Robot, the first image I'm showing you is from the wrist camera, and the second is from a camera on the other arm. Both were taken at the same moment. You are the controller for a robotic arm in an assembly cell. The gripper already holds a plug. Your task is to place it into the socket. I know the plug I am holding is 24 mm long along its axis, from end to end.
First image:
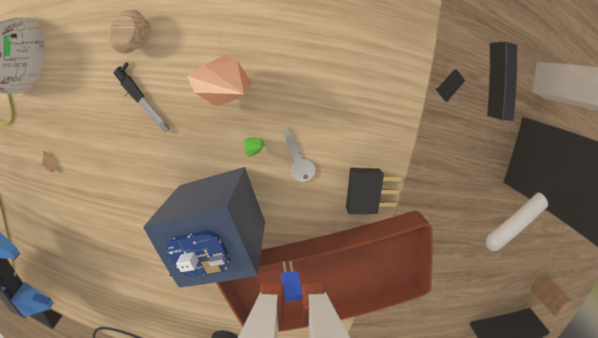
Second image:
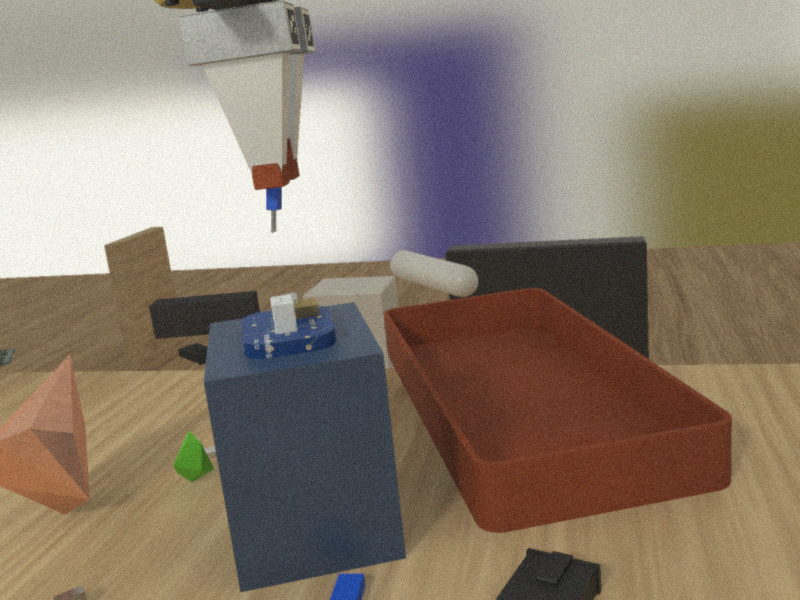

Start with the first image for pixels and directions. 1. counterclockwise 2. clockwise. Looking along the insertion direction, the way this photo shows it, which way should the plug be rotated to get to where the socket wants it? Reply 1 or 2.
1

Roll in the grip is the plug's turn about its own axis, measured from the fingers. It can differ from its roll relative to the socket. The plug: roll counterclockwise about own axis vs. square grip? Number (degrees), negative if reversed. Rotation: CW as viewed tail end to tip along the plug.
-0.6

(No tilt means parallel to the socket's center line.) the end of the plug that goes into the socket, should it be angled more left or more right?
right

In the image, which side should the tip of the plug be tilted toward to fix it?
Right

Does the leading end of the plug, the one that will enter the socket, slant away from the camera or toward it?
toward

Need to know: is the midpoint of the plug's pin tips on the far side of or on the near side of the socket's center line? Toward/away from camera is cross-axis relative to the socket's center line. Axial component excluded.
Near side
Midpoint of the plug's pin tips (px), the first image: (287, 261)
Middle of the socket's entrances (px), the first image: (185, 267)
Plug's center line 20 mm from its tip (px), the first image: (292, 291)
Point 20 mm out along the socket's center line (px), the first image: (174, 288)
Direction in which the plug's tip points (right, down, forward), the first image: [-0.17, -0.44, 0.88]
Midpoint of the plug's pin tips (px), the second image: (273, 232)
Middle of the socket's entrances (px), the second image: (281, 299)
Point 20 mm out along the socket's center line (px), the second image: (273, 238)
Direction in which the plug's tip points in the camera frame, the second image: [-0.04, 0.99, 0.15]
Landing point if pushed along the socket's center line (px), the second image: (277, 259)
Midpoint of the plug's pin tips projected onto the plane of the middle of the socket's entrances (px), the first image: (287, 249)

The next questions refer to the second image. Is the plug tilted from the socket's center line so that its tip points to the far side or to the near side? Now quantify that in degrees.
Near side, 5.0 degrees

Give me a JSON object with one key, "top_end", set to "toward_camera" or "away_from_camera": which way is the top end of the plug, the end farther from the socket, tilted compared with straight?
{"top_end": "away_from_camera"}
